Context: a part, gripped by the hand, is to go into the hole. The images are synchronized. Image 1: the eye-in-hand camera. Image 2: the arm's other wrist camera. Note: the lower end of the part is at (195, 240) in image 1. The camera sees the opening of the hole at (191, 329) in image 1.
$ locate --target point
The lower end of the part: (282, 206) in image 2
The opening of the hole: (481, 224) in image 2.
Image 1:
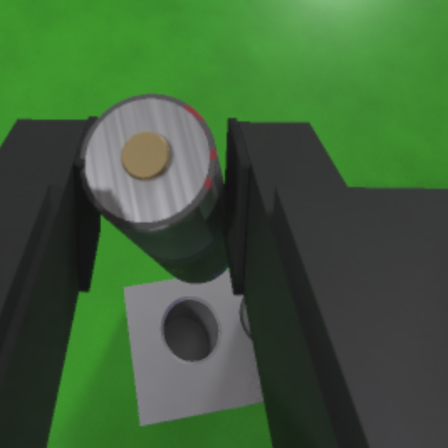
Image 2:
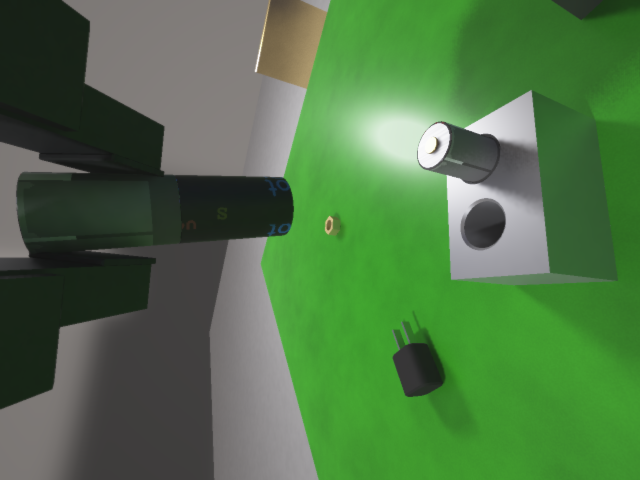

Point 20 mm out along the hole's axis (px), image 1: (195, 320)
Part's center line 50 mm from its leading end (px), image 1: (166, 191)
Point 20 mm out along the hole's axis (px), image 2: (448, 217)
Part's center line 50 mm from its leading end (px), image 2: (120, 211)
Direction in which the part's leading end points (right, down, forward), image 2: [0.87, -0.08, 0.50]
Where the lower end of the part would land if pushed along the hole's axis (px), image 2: (465, 236)
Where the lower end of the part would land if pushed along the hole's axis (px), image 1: (176, 305)
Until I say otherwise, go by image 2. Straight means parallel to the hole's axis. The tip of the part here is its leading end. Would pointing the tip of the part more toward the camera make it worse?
No
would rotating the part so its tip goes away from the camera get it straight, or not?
no
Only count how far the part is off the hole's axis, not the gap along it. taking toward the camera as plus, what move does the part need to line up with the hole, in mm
+7.3 mm
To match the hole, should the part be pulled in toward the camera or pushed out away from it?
Pulled in
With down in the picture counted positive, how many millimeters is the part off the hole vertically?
7.0 mm
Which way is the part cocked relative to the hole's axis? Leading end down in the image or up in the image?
Up
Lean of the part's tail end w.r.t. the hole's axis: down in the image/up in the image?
Down
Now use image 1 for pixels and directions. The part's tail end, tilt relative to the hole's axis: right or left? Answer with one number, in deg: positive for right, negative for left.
-11.0
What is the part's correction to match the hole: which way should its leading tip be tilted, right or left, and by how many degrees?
Left, 11.0 degrees
